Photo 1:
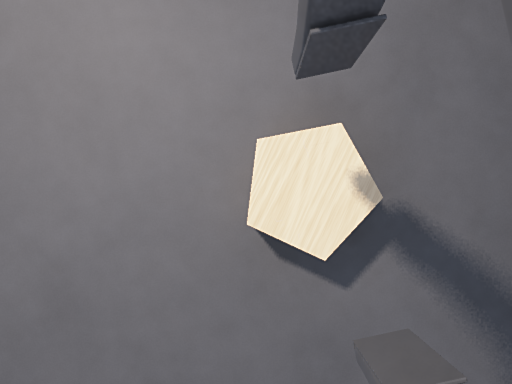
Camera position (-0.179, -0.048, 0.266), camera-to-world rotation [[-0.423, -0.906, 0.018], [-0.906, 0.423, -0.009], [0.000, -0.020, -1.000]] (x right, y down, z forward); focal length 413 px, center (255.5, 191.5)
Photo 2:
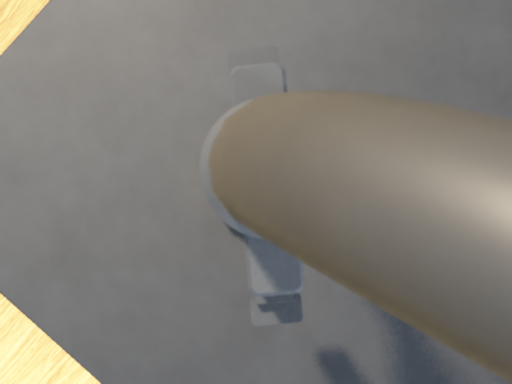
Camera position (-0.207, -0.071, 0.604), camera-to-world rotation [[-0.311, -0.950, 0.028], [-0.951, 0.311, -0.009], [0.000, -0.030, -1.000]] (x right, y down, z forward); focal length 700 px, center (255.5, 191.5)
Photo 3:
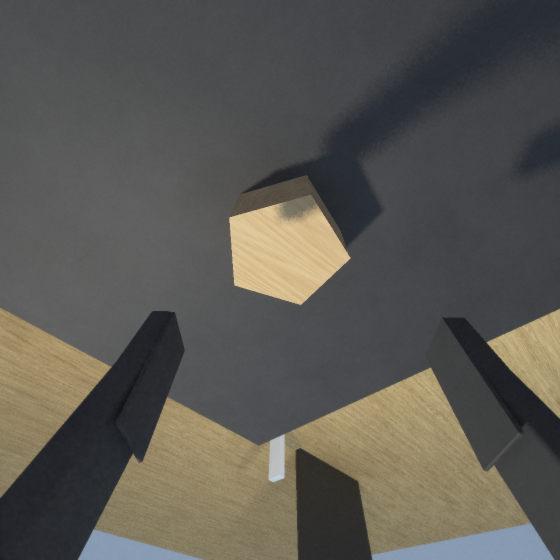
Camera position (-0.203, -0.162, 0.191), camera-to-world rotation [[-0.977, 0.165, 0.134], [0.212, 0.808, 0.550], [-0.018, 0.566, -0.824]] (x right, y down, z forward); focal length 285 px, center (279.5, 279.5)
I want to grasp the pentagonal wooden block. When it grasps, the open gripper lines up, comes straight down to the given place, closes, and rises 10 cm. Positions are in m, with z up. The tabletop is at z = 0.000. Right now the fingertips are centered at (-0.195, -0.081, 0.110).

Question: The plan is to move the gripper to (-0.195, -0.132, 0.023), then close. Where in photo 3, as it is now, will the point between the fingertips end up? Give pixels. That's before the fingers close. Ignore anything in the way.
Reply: (282, 154)

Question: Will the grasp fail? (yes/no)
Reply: yes

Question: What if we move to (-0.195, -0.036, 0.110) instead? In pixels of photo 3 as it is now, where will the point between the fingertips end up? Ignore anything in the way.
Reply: (321, 399)

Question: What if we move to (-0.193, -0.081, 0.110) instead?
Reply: (302, 335)
